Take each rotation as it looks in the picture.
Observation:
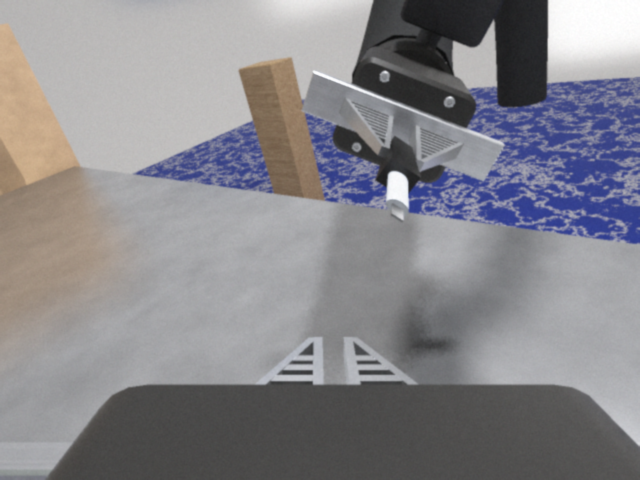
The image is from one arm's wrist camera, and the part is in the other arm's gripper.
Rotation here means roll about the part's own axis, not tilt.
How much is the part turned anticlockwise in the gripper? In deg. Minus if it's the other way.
-12

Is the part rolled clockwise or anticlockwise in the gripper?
clockwise
